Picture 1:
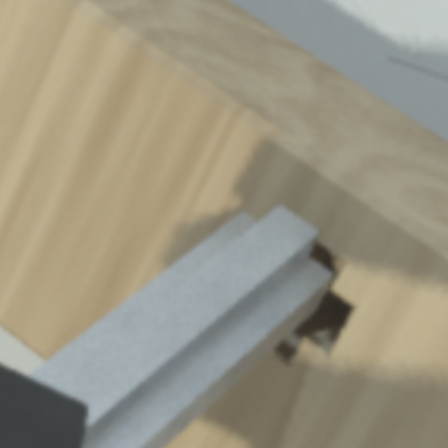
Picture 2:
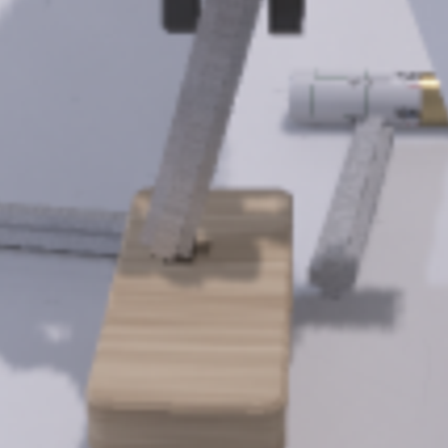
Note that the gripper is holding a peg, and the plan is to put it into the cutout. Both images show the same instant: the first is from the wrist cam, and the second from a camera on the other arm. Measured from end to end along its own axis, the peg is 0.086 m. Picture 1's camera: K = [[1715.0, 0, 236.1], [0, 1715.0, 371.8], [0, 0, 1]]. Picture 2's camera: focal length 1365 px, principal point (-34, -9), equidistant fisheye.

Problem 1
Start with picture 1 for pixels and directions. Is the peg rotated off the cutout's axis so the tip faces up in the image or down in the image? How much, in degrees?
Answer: Up, 16°
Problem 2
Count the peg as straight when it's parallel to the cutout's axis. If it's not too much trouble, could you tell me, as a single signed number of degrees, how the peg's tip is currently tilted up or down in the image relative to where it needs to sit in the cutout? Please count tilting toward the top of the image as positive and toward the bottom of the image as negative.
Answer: +16°
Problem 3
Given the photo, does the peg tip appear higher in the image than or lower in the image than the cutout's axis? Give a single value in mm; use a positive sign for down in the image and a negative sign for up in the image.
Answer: -4.5
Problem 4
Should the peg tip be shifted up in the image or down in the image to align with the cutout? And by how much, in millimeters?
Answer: Down, 4.5 mm
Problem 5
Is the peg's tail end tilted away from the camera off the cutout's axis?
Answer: Yes
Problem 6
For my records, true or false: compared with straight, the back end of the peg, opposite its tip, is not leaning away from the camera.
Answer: False
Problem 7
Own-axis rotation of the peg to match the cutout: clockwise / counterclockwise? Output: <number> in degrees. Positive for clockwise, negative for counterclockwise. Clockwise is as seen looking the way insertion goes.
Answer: -4
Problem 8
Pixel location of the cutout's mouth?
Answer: (293, 298)
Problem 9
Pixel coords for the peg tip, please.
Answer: (279, 260)
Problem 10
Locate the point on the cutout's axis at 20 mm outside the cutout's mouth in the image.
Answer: (203, 321)
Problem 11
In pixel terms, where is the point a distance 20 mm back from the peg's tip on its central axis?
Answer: (187, 337)
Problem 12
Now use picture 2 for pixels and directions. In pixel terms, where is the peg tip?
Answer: (165, 245)
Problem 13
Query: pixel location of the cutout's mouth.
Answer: (181, 247)
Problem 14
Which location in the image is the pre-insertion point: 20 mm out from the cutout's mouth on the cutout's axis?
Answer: (179, 175)
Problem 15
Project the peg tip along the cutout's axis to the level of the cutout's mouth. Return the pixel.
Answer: (165, 253)
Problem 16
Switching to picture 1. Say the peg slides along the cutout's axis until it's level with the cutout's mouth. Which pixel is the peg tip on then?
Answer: (288, 258)
